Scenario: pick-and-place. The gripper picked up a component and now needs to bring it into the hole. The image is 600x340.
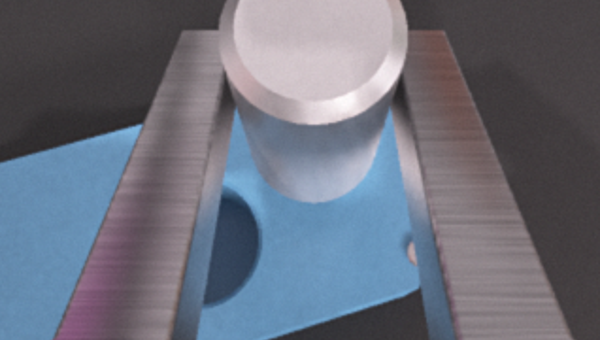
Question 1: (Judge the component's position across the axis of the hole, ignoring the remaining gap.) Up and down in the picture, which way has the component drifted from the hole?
Up
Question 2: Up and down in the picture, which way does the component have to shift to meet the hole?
Down
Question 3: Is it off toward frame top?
Yes
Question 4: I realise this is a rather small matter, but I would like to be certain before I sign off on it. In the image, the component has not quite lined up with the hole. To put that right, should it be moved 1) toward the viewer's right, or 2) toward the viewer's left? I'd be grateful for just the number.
2
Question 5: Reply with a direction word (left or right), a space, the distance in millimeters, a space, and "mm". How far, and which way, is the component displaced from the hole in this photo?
right 22.2 mm
